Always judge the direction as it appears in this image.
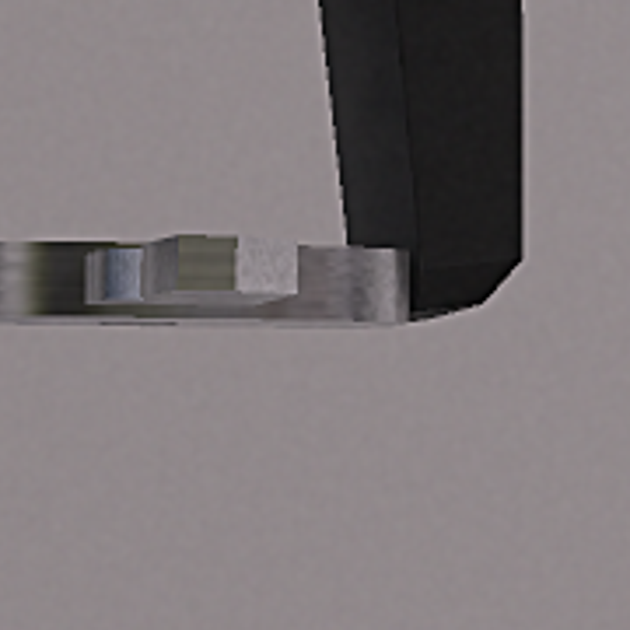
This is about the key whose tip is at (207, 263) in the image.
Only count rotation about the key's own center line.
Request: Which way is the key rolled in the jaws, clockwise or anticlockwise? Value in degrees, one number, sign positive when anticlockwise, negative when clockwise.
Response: -7.3

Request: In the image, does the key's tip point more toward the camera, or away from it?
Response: Toward

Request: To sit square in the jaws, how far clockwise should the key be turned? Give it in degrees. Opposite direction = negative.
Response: -7.3
